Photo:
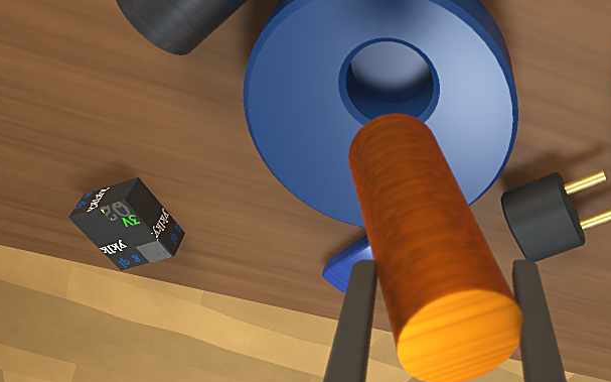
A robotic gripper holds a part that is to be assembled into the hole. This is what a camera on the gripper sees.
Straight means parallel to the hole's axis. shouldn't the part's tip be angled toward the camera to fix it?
yes

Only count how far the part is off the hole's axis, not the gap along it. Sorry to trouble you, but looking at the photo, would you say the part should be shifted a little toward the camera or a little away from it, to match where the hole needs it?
away

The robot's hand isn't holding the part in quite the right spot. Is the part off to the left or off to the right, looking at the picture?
It's off to the right.

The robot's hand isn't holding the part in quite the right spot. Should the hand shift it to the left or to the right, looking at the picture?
It should shift it to the left.

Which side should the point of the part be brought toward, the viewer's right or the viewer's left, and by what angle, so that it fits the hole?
The viewer's right, 13°

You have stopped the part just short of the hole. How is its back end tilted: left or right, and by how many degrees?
Right, 13°
